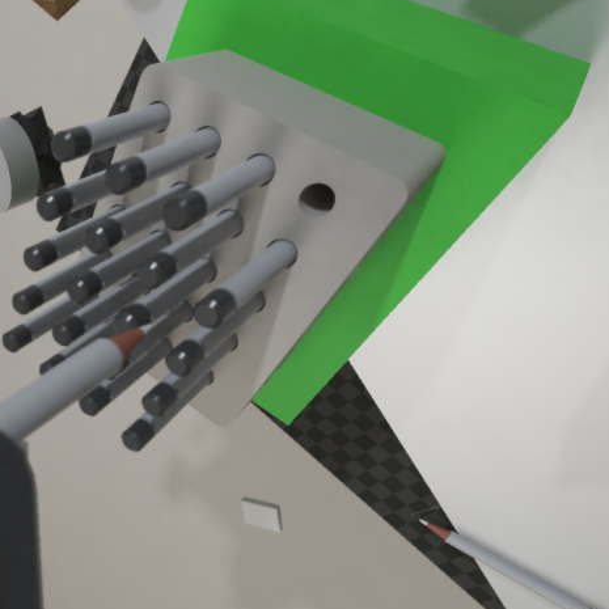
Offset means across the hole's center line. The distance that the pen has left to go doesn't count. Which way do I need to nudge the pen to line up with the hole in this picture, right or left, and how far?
Right, 8.4 mm
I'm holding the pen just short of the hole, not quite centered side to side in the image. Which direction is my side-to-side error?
Leftward.
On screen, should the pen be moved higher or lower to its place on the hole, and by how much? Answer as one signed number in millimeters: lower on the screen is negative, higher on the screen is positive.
+12.1 mm
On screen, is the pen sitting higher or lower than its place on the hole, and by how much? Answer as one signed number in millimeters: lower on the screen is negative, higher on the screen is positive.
-12.1 mm
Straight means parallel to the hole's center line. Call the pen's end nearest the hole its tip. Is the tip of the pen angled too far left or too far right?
Too far right
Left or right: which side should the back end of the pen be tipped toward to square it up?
Right
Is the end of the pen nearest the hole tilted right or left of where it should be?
right
